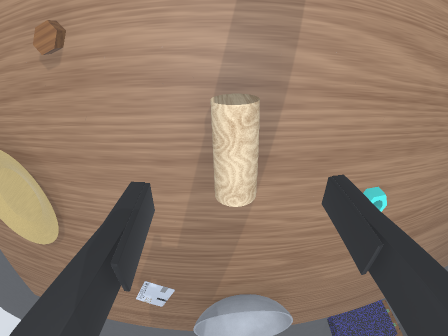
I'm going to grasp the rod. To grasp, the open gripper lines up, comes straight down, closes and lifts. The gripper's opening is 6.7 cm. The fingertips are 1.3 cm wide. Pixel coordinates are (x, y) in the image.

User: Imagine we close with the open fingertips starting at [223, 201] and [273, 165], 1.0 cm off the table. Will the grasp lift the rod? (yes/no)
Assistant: no
